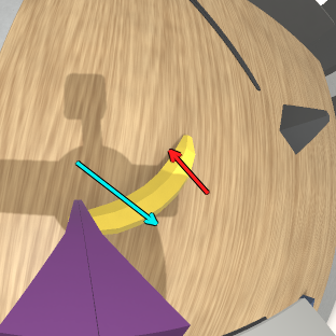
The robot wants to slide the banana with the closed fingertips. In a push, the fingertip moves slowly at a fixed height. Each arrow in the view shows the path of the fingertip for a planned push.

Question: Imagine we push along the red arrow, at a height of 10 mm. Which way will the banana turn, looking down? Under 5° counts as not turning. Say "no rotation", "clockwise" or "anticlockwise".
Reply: anticlockwise
